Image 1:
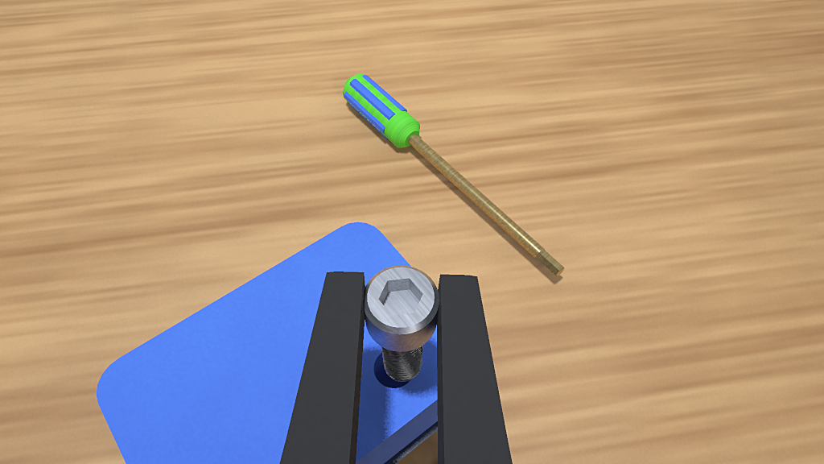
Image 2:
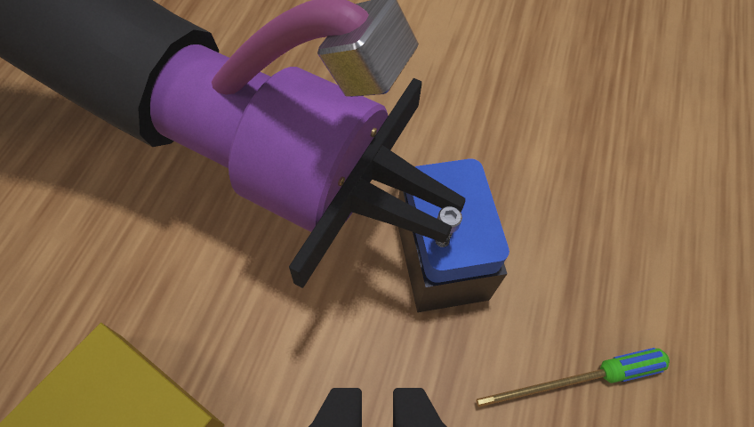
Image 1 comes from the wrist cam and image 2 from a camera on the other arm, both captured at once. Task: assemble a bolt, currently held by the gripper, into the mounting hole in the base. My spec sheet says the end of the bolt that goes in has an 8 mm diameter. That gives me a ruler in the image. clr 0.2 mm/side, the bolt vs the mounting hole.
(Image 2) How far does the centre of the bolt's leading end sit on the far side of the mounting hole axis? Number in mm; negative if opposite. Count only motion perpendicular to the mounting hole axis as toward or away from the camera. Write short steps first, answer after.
Image 2: leading end at (441, 241), mounting hole at (442, 240)
Image 1: leading end at (402, 363), mounting hole at (394, 368)
Let g be the gap along the axis, d the offset away from image 2's camera, and s the offset to the right in image 2
s ≈ -0.2 mm
In image 2 it looks -0.5 mm out along the axis: 0.44 g + 0.9 d = -0.5
In image 1 it looks 1.8 mm across the axis (right is positive): -0.99 d - 0.12 s = 1.8
Solving: g = 2.5 mm, d = -1.8 mm
Final answer: -1.8
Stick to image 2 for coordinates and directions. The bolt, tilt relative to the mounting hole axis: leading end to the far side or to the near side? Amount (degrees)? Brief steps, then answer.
Leading end at (441, 241)
20 mm back along its center line: (447, 224)
If it were straight, that would be at (447, 225)
The difference has a component of 0.8 px to the far side
At about 1.67 px/mm, that's 0.8 / 1.67 = 0.5 mm
Its top leans asin(0.5 / 20) = 1° that way, so its leading end points to the near side
Final answer: 1 degree to the near side
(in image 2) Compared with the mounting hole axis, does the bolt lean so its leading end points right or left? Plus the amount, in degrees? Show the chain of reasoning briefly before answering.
Leading end at (441, 241)
20 mm back along its center line: (447, 224)
If it were straight, that would be at (447, 225)
The difference has a component of 0.1 px right
At about 1.9 px/mm, that's 0.1 / 1.9 = 0.1 mm
Its top leans asin(0.1 / 20) = 0° that way
Final answer: 0 degrees
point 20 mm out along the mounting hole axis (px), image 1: (394, 328)
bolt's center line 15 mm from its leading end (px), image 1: (401, 334)
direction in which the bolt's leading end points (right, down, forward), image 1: [0.00, 0.56, 0.83]
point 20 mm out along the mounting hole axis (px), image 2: (447, 224)
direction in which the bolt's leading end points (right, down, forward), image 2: [-0.04, 0.49, 0.87]
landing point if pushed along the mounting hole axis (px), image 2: (441, 242)
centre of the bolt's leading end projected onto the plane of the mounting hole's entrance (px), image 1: (402, 368)
